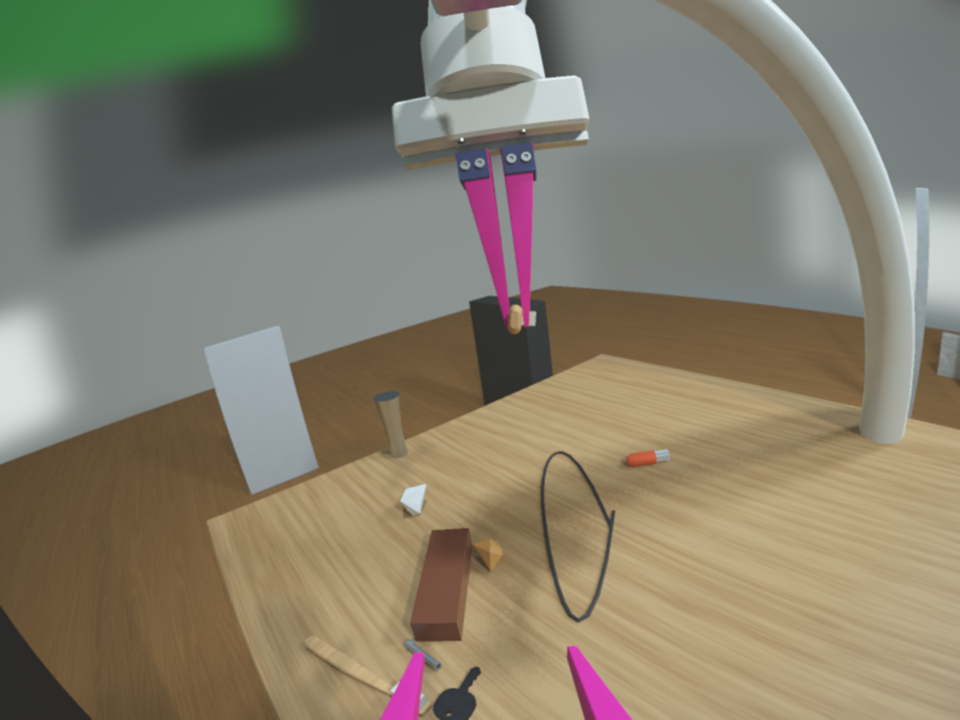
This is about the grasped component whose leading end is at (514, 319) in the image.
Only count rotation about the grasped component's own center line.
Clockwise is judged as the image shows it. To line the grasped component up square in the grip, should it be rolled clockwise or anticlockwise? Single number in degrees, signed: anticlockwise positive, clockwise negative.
10.8
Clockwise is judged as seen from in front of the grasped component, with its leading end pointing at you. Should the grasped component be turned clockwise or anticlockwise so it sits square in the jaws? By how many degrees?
anticlockwise, 10.8°
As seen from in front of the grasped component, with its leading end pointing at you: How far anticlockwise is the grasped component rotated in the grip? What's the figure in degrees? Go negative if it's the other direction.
-10.8
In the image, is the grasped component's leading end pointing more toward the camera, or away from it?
toward
